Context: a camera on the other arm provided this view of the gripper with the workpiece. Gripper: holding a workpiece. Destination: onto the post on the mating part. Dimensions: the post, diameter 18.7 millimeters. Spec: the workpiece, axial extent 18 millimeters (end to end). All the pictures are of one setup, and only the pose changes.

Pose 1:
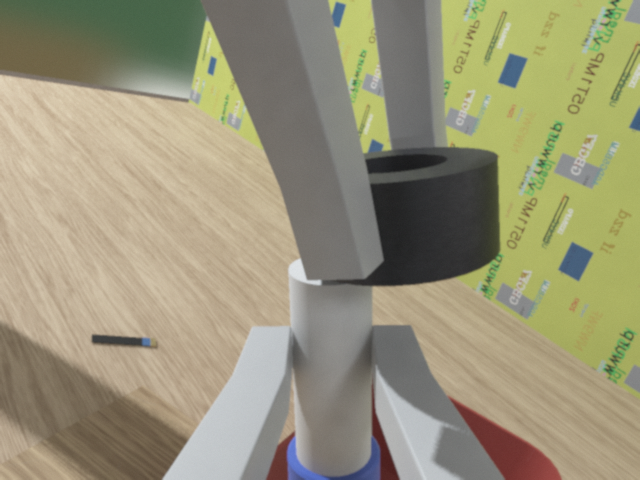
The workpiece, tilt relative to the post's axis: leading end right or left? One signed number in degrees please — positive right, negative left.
5
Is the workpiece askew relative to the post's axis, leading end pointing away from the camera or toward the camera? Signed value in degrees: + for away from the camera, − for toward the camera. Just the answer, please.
-3
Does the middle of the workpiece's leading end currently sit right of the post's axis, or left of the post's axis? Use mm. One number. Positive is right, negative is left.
14.6
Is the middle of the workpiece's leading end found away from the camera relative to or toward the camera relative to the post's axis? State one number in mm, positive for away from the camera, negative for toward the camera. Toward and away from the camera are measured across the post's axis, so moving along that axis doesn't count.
-6.1
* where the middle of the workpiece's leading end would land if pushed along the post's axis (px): x=398, y=279
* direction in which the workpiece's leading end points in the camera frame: [0.11, 0.96, 0.27]

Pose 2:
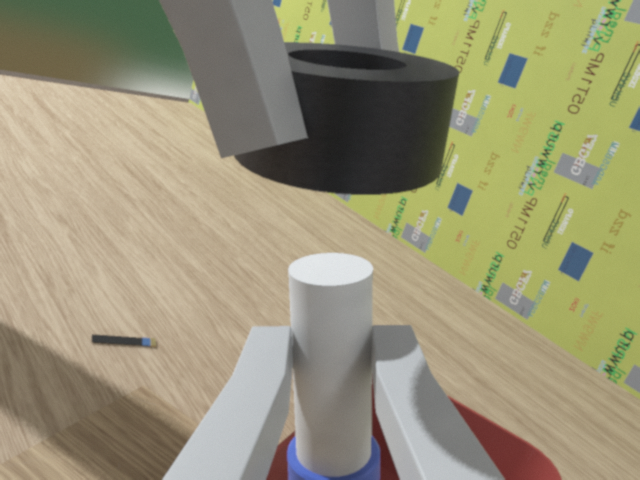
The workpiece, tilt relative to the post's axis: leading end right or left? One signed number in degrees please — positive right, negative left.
-6
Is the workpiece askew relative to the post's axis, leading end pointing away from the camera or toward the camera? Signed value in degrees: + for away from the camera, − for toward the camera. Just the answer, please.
6
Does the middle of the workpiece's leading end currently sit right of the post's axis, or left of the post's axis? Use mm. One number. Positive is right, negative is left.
1.7
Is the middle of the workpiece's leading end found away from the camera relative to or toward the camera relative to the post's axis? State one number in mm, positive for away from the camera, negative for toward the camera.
-8.1
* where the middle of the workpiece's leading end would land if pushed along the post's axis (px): x=338, y=282
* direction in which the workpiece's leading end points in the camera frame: [-0.08, 0.90, 0.43]

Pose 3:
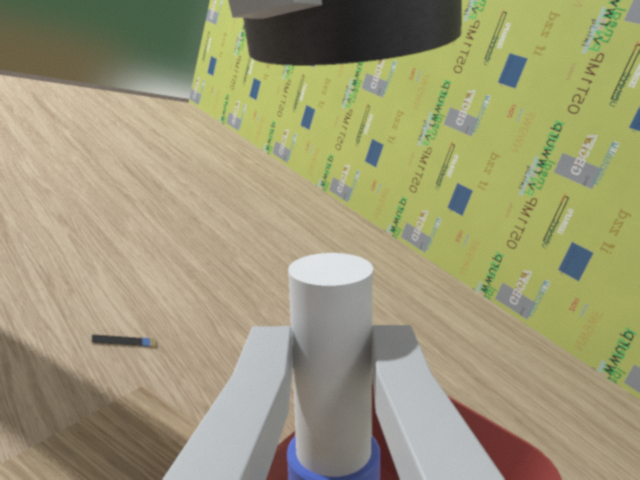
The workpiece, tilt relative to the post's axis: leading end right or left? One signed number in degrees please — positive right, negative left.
4
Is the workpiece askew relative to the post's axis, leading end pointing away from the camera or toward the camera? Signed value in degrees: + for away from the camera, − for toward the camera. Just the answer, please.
8
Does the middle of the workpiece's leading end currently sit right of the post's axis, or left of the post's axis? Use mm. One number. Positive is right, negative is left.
5.1
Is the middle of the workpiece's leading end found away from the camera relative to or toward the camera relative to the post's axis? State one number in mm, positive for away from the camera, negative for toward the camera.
-2.6
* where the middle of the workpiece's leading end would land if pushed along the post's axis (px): x=353, y=272
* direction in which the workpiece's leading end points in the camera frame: [0.10, 0.88, 0.46]

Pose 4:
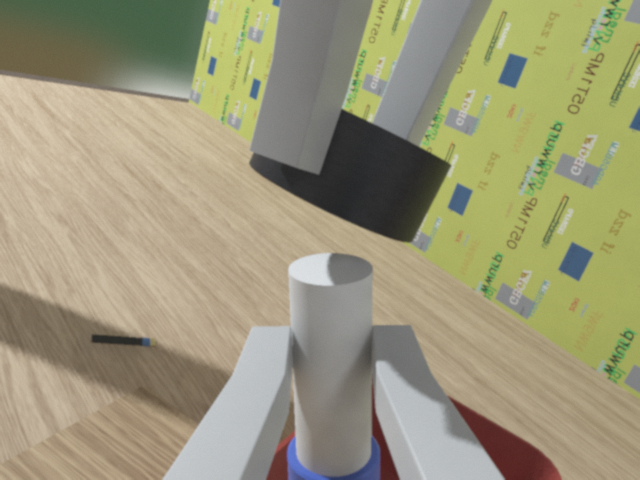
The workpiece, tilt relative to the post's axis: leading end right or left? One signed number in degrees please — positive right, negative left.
-27
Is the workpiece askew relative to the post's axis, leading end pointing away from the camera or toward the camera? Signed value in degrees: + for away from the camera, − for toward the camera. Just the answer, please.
-9
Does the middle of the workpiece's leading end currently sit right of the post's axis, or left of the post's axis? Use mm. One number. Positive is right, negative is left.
0.3
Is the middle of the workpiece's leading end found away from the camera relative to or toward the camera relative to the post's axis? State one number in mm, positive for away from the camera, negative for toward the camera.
5.1
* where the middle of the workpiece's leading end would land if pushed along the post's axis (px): x=331, y=259
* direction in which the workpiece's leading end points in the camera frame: [-0.43, 0.89, 0.17]
